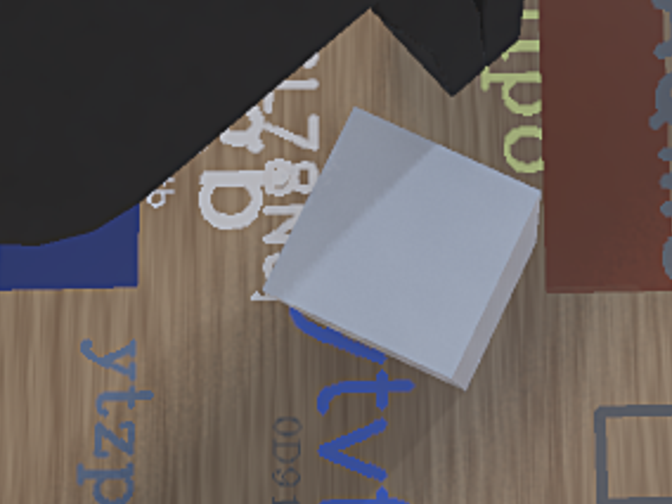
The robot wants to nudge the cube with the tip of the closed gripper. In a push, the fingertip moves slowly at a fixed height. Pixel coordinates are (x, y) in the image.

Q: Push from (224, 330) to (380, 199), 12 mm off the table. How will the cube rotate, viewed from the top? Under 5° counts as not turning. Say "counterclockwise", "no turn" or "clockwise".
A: clockwise
